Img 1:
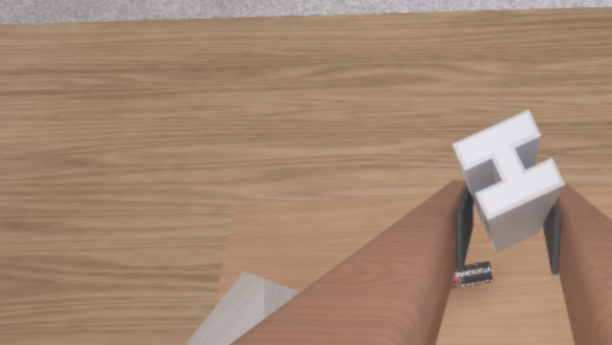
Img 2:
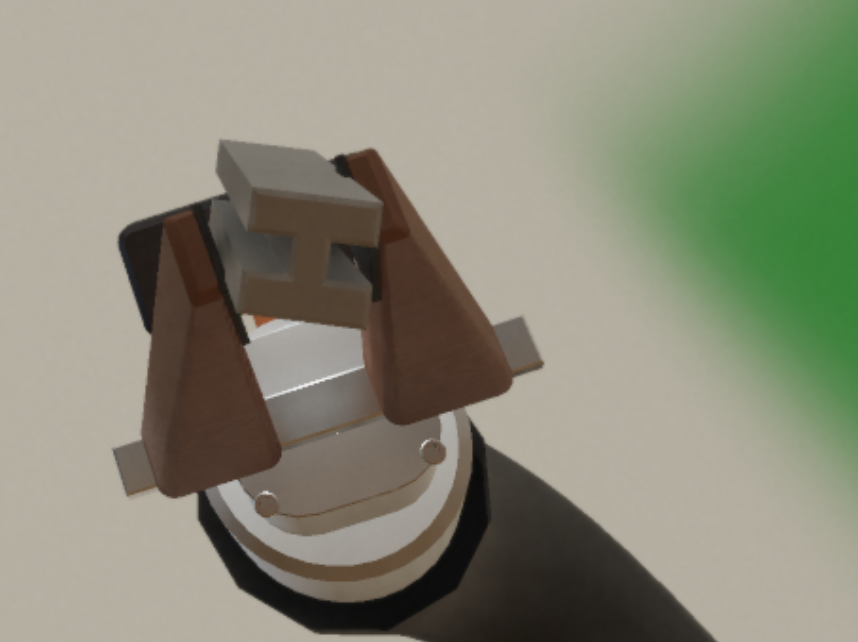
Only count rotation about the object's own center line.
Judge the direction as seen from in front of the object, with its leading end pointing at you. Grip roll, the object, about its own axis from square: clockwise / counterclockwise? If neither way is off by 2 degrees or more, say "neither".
clockwise
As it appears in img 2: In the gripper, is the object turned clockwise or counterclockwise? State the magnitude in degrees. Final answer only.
clockwise, 26 degrees
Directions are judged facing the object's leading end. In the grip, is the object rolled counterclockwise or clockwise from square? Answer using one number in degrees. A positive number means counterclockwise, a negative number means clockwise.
-26
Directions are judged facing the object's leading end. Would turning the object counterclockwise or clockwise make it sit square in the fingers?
counterclockwise
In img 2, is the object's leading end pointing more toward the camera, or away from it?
toward
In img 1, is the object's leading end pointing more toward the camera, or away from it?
away
